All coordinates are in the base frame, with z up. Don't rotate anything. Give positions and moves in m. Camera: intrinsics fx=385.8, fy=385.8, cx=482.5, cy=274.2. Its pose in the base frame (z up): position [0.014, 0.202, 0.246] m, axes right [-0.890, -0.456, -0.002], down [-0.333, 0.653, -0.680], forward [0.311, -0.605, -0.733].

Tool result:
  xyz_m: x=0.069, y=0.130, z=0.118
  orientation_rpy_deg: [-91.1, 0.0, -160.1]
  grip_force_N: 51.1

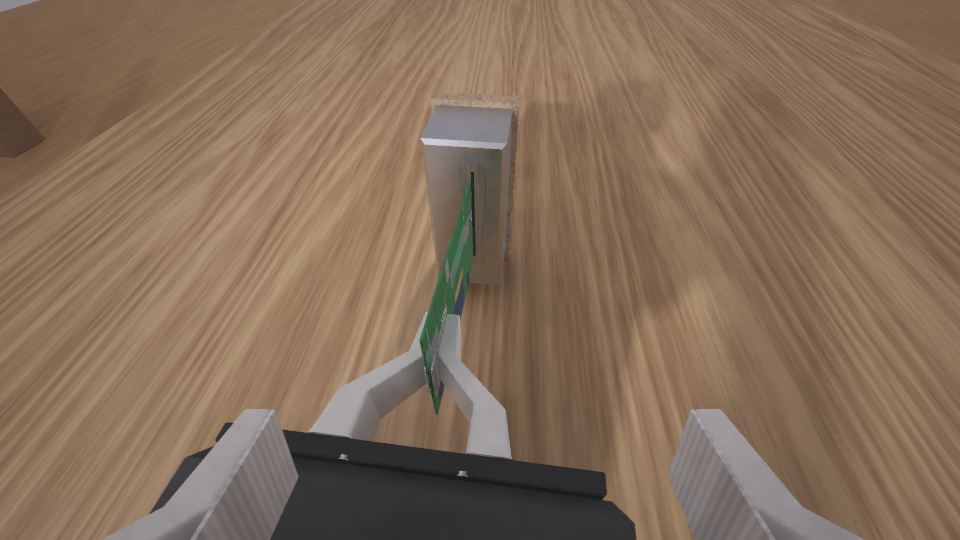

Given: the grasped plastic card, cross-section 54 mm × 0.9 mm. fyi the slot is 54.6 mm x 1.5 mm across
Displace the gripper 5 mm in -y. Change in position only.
x=0.000, y=-0.005, z=0.000
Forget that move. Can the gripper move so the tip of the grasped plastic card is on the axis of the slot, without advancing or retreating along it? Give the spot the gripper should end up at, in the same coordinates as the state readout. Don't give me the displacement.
x=0.069, y=0.130, z=0.118
